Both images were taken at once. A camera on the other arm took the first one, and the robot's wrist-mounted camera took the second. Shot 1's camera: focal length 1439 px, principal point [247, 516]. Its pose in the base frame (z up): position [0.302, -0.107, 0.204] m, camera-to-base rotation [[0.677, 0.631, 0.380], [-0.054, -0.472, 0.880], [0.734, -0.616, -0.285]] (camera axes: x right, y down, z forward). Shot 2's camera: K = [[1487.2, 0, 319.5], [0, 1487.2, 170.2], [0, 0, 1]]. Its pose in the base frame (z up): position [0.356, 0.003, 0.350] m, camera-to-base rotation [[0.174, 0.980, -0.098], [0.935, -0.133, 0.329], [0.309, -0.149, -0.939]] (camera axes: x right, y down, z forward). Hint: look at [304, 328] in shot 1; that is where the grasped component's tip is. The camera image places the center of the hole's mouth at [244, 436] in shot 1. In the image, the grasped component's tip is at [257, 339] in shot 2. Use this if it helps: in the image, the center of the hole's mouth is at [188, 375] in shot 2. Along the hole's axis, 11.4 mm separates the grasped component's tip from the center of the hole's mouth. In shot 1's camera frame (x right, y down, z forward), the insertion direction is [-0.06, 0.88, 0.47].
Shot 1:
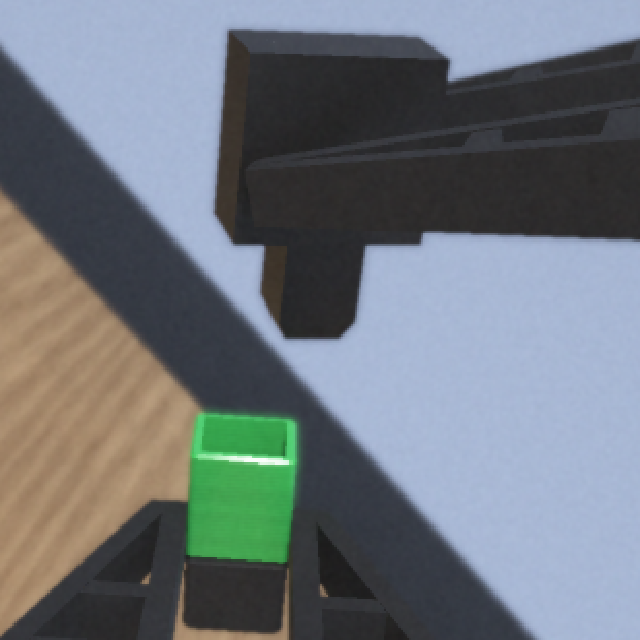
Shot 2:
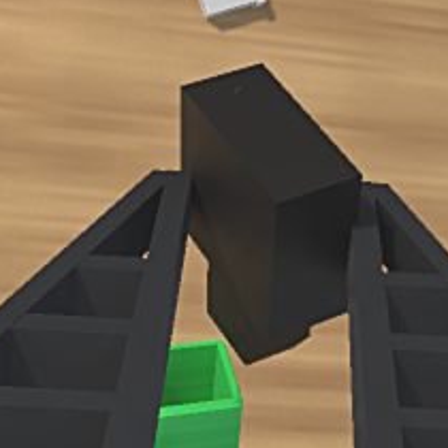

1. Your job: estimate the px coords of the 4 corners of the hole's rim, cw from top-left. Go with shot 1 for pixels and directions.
[205, 416], [286, 421], [286, 456], [200, 451]
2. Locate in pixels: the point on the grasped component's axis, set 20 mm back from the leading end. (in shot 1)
[324, 162]
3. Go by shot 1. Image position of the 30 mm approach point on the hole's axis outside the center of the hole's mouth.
[261, 184]
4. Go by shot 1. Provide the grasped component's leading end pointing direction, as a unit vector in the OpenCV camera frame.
[-0.09, 0.86, 0.51]
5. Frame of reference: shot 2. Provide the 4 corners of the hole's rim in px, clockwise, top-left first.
[143, 352], [217, 343], [233, 398], [157, 407]
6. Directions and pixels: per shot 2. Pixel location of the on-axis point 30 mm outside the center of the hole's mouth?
[200, 194]
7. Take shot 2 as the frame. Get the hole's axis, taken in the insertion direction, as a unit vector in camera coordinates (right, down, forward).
[-0.10, 0.79, 0.61]
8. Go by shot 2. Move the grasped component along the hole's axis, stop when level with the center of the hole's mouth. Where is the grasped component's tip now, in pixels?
[250, 403]
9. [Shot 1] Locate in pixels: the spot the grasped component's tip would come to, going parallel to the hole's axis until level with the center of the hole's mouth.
[296, 416]
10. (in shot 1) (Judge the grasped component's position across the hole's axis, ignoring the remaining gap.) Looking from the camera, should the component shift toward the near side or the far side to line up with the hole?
Near side
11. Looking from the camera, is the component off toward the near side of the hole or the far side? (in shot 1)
Far side
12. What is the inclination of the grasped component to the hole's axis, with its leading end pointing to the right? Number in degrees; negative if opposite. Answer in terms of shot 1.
-2
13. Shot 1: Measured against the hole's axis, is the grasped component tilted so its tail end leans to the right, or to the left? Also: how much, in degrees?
right, 2°
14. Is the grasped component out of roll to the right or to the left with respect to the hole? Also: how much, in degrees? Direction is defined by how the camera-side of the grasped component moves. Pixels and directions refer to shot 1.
right, 15°
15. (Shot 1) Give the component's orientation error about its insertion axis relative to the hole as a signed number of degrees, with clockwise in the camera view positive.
-15°
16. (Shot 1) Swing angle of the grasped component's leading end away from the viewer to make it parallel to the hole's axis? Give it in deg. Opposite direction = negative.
-3
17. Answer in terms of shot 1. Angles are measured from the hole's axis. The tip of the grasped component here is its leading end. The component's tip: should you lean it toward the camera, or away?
toward
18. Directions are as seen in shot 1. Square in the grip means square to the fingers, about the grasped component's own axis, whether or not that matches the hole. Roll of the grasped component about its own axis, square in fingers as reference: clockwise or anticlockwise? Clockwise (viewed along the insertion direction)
anticlockwise
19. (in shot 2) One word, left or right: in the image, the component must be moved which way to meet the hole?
left
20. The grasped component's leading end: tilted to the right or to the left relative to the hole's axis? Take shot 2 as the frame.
right
